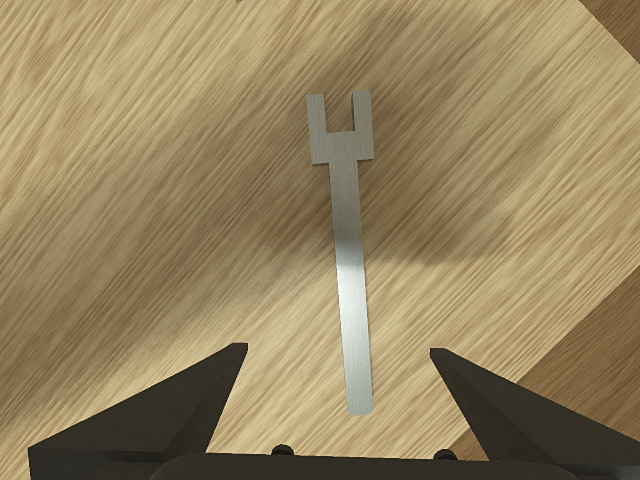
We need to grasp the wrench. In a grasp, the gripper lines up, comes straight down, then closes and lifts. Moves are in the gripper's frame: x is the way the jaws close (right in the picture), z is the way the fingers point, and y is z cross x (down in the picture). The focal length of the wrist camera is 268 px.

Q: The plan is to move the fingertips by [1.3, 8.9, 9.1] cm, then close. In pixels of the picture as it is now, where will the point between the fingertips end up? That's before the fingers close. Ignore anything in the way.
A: [343, 392]

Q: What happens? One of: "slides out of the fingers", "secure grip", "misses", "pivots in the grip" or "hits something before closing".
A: pivots in the grip

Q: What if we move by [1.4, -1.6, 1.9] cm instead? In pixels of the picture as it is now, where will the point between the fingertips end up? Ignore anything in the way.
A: [362, 305]

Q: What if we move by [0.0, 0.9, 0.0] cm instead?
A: [338, 366]

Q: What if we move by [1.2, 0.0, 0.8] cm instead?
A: [360, 341]

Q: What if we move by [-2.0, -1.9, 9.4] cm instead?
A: [308, 269]
